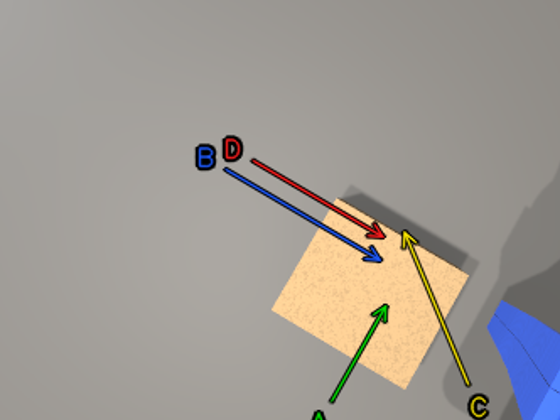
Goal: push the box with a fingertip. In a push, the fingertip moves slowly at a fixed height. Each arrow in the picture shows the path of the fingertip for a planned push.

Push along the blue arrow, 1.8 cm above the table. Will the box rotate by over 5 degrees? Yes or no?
Yes
